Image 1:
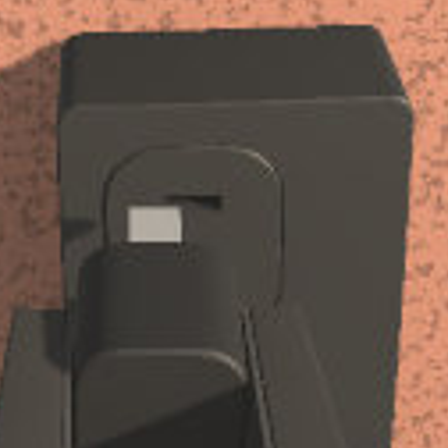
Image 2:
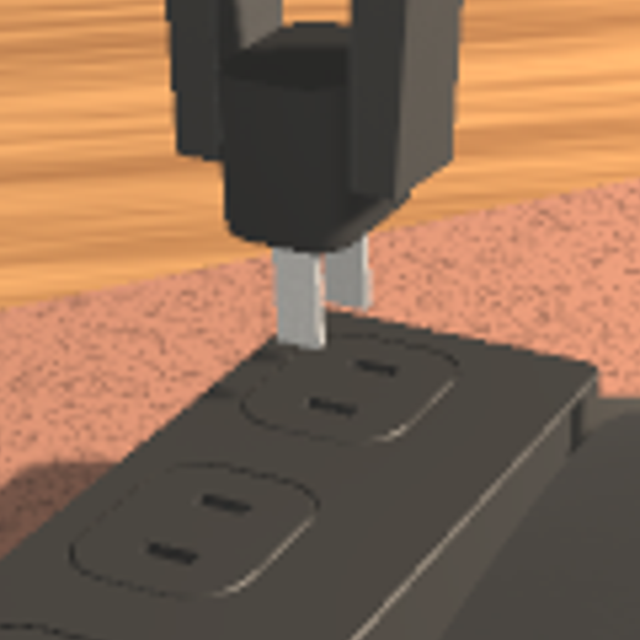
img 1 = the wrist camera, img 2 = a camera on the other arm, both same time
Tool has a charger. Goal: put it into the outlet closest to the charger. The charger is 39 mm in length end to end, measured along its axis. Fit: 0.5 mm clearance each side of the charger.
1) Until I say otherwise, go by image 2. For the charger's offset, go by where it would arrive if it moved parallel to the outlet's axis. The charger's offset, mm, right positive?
-3 mm
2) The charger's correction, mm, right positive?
3 mm
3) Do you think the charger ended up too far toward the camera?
No
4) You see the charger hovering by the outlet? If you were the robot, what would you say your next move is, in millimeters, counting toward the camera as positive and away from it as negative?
+5 mm
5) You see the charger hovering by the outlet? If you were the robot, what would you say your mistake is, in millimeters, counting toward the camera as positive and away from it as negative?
-5 mm
